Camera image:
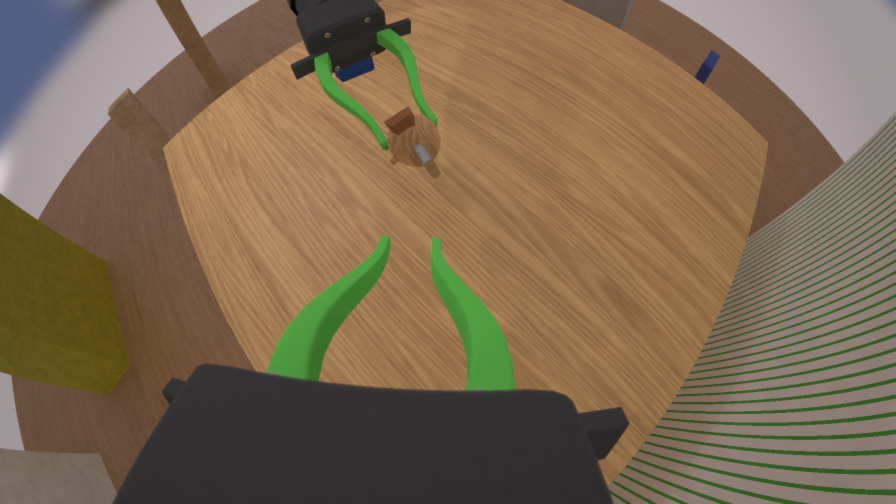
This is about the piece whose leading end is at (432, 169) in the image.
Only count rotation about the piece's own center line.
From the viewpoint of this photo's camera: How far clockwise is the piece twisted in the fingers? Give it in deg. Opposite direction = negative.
-16
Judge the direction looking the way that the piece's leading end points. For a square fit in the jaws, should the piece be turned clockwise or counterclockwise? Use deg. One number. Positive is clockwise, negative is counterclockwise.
-16
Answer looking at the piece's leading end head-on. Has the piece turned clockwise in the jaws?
No
